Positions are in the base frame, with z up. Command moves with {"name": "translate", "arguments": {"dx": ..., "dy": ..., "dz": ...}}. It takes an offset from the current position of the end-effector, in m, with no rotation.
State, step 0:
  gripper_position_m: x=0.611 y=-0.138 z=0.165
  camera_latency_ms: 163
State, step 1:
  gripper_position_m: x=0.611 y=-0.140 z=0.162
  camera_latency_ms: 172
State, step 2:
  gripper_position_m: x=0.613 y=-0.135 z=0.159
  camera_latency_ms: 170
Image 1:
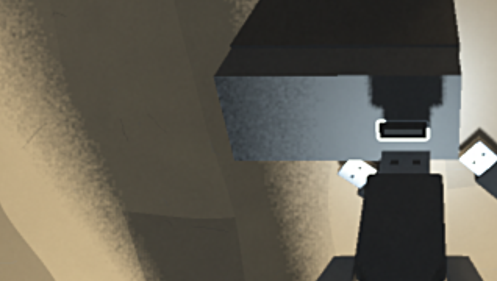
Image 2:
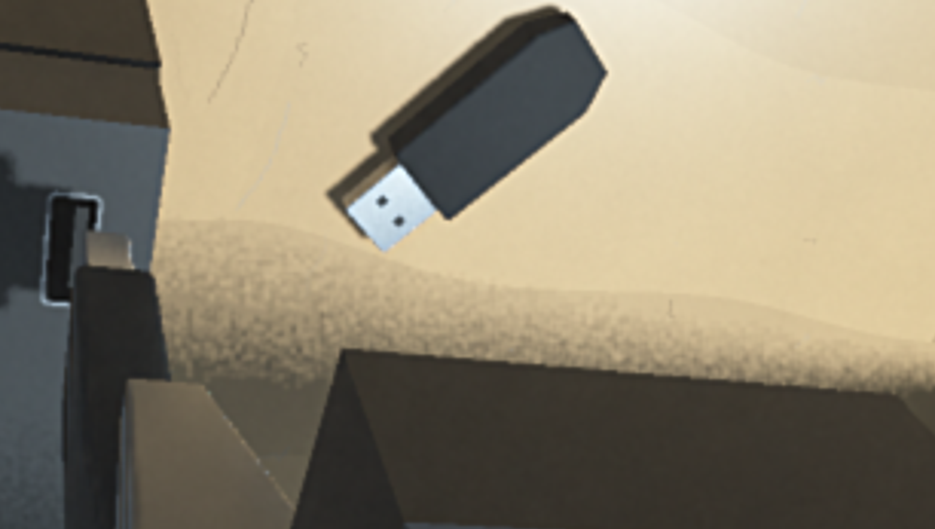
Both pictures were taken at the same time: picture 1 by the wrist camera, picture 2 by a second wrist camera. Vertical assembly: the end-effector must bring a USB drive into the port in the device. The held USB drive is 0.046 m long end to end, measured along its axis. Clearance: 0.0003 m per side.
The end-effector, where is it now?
x=0.613 y=-0.135 z=0.159
